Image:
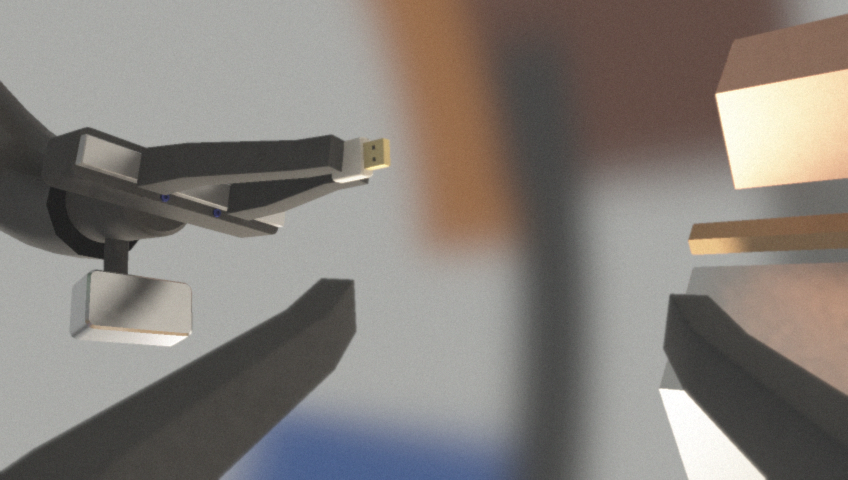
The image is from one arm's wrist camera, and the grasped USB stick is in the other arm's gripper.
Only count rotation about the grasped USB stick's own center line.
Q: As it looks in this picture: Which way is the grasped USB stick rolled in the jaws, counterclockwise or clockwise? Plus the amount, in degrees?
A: 9.1° counterclockwise
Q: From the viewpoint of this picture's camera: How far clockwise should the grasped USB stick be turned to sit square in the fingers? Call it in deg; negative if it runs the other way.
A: 9.1
